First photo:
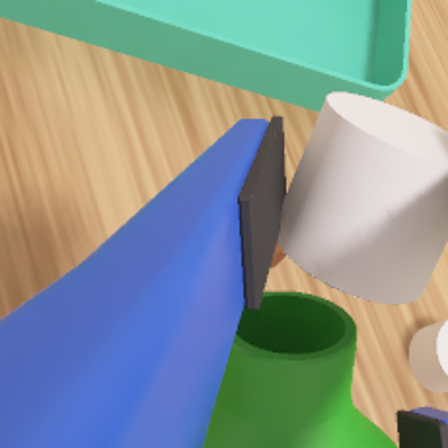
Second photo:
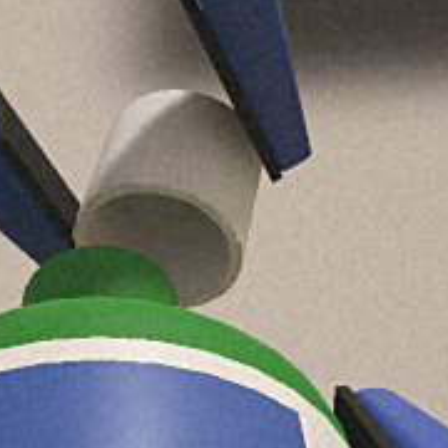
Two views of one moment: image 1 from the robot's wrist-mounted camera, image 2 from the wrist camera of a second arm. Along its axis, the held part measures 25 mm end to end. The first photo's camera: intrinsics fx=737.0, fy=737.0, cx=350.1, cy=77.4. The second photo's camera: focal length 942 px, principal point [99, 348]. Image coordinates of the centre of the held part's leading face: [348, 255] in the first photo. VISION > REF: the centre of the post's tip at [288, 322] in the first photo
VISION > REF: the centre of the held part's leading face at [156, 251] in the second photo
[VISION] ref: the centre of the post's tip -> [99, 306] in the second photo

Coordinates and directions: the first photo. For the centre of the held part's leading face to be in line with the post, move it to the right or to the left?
Left
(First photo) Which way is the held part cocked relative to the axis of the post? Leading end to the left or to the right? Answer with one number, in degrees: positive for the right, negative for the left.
-16
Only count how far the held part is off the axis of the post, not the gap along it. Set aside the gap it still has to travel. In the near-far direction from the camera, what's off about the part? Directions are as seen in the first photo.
It's too far from the camera.
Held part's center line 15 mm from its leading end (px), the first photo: [382, 180]
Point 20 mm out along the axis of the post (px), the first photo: [299, 214]
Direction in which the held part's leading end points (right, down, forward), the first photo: [-0.38, 0.91, 0.18]
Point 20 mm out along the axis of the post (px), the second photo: [99, 233]
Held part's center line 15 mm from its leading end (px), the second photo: [173, 192]
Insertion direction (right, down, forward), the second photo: [0.00, 0.67, -0.74]
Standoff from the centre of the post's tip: 12.3 mm
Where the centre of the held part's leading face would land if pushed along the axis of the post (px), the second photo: [159, 297]
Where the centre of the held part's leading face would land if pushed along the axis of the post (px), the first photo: [341, 320]
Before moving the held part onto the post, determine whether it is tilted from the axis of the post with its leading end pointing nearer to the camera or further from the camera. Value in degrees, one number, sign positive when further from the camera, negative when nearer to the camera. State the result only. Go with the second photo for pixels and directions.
8
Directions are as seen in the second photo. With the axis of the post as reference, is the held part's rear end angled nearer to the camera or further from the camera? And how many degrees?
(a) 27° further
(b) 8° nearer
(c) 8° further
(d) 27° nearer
b
